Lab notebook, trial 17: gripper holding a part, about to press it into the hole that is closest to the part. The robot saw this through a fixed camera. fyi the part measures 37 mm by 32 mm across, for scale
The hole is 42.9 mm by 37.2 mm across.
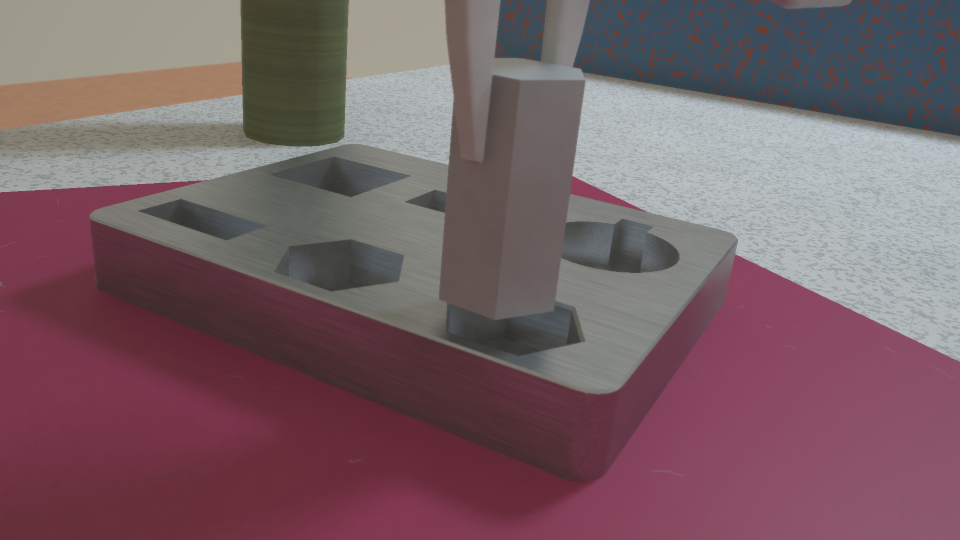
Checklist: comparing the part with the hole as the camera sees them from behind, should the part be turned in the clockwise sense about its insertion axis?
No
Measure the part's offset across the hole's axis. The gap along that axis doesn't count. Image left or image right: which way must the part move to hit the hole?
Image right
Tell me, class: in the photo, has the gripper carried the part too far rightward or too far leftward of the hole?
It has carried it too far leftward.
